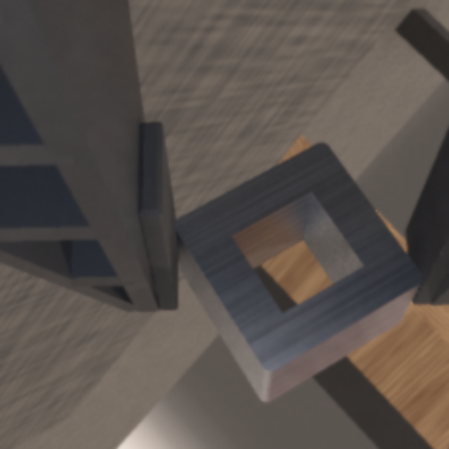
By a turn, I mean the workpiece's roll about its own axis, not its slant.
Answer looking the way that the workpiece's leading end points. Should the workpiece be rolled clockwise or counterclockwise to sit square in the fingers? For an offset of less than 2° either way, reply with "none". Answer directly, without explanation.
Clockwise
